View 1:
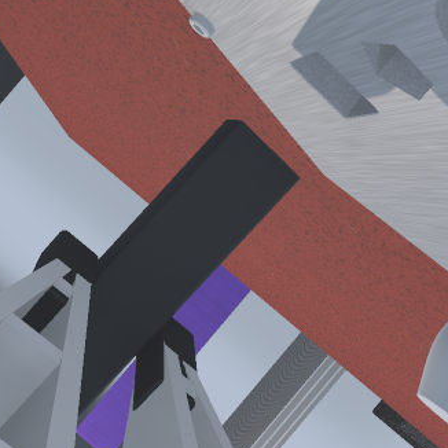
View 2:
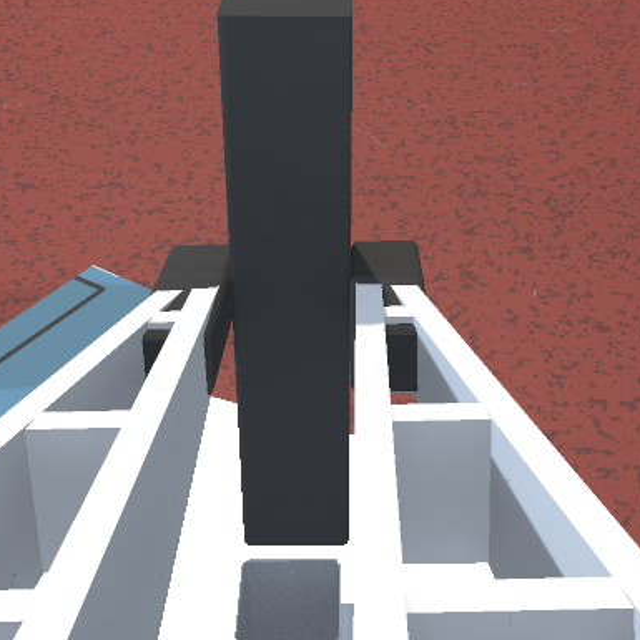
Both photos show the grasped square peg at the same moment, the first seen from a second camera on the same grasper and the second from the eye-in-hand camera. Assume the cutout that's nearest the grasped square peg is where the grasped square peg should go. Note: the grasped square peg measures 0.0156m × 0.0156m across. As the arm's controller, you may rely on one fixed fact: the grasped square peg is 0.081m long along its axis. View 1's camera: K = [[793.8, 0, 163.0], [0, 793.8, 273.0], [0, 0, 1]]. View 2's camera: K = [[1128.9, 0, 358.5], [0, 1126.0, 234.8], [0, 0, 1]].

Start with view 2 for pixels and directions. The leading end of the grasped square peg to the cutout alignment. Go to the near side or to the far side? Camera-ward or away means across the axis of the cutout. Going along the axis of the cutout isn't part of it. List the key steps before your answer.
View 2: leading end at (298, 509), cutout at (289, 598)
View 1: leading end at (261, 148), cutout at (332, 87)
Let g be the gap along the axis, d the offset away from view 2's camera, and s the offset to the right in view 2
s ≈ 2.3 mm
In view 2 it looks 13.0 mm out along the axis: 0.63 g + 0.78 d - 0.01 s = 13.0
In view 1 it looks 16.8 mm out along the axis: 0.95 g + 0.31 d - 0.04 s = 16.8
Solving: g = 16.7 mm, d = 3.2 mm
Final answer: Near side
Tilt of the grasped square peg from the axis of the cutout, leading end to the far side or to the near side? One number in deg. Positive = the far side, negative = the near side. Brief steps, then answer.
Leading end at (298, 509)
50 mm back along its center line: (292, 223)
If it were straight, that would be at (281, 239)
The difference has a component of 17.2 px to the far side
At about 4.1 px/mm, that's 17.2 / 4.1 = 4.2 mm
Its back end leans asin(4.2 / 50) = 5° that way, so its leading end points to the near side
Final answer: -5
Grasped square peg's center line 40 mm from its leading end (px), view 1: (121, 300)
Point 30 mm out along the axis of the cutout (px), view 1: (229, 208)
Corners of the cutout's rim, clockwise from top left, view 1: (288, 63), (317, 51), (379, 112), (344, 118)
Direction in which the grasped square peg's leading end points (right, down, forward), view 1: [0.68, -0.73, -0.06]
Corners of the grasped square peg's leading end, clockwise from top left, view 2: (251, 475), (348, 476), (348, 545), (243, 545)
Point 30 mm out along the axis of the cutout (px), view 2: (279, 463)
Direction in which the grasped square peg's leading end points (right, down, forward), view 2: [-0.01, 0.88, 0.47]
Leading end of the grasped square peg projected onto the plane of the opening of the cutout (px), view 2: (302, 581)
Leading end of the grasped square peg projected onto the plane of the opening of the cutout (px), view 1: (318, 81)
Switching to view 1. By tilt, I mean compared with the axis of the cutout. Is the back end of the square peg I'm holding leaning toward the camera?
No.
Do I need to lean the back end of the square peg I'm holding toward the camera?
Yes.
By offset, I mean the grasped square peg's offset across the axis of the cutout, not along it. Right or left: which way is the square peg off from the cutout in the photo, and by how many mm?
Left, 2.7 mm
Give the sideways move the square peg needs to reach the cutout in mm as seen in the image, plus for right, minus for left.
+2.7 mm
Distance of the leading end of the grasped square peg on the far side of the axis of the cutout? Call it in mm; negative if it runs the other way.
2.9
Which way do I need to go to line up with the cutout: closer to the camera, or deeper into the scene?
Closer to the camera.
